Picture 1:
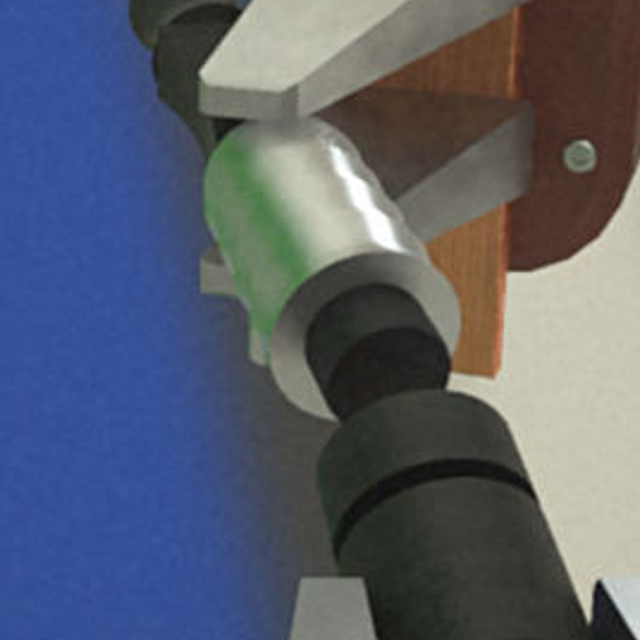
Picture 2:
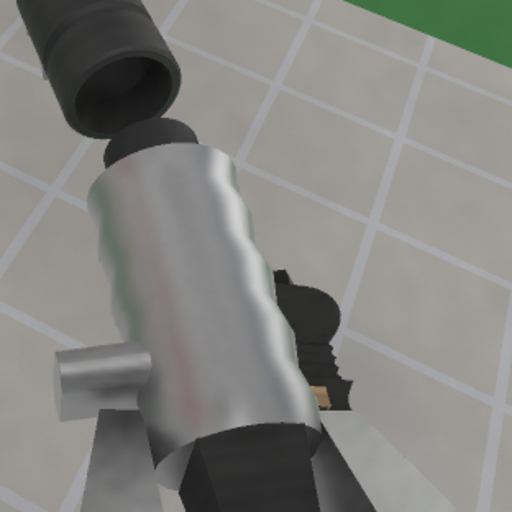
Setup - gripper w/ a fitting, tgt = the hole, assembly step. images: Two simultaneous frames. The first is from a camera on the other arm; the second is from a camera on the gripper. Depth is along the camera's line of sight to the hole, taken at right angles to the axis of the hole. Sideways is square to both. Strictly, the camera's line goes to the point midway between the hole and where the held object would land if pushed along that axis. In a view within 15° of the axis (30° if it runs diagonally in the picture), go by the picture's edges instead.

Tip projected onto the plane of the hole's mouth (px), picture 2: x=123, y=95
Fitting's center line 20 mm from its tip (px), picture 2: x=193, y=302
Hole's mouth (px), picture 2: x=123, y=96
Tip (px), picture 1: x=389, y=380
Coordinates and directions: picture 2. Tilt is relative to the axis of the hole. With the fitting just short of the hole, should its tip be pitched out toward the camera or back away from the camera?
Back away from the camera
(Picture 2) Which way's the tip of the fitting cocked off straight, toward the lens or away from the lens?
Toward
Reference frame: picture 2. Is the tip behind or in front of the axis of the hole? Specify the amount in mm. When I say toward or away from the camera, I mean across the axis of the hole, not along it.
0.1 mm in front
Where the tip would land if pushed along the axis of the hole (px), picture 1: x=415, y=460
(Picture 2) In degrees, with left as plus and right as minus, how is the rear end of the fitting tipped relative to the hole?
+9°
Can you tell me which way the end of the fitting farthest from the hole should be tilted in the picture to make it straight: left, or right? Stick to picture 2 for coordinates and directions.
Right
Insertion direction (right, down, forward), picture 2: [-0.27, -0.67, 0.69]
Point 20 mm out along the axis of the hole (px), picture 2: x=186, y=221
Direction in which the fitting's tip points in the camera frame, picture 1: [0.21, 0.45, -0.87]
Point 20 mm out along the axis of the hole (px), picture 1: x=361, y=293
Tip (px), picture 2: x=149, y=147
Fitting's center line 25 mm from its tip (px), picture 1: x=306, y=231
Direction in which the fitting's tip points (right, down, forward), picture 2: [-0.15, -0.76, 0.64]
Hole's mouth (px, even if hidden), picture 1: x=414, y=460
